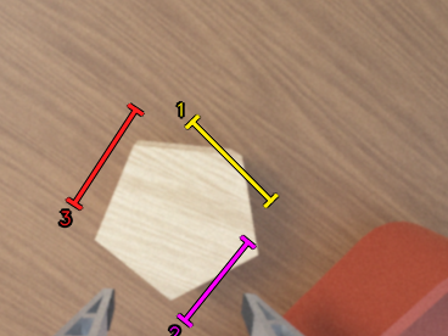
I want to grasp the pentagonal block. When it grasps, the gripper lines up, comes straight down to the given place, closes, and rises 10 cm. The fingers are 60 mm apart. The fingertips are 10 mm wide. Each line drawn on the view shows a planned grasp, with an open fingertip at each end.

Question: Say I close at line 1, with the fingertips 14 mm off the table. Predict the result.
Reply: A finger catches its edge, and pushes it aside.
